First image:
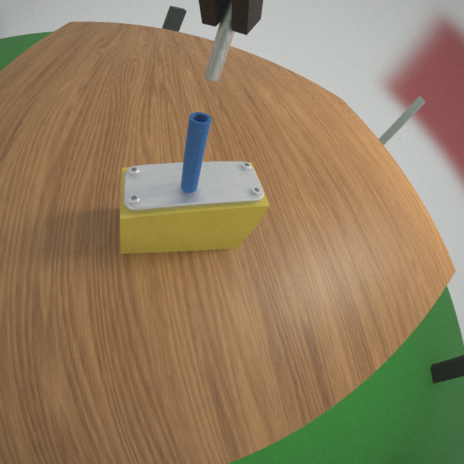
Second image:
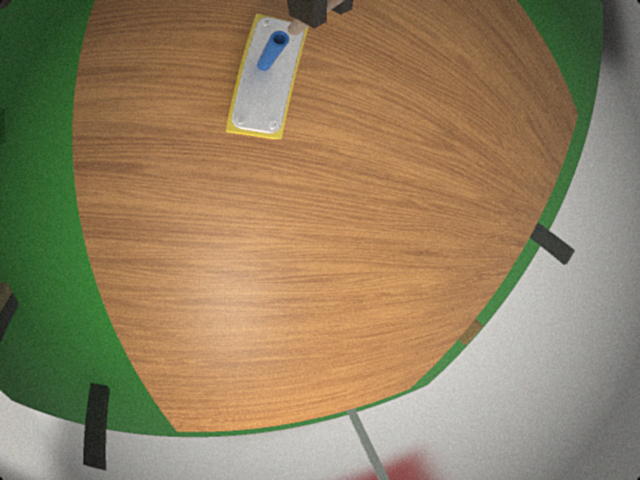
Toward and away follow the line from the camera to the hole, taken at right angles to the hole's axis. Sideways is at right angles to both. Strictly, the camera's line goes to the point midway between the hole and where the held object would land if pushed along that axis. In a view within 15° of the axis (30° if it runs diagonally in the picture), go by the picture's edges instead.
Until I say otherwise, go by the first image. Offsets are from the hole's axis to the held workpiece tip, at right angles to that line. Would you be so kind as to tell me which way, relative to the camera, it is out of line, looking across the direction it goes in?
Away from the camera

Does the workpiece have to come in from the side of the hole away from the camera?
Yes

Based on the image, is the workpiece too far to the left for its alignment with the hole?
No

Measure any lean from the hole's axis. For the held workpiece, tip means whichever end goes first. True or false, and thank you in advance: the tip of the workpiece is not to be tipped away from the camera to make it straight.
False

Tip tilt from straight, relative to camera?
4° toward the camera.

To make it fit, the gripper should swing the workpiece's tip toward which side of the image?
Right

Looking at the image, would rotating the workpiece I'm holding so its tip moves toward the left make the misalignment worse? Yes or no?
Yes

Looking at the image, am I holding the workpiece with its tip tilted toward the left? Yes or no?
Yes
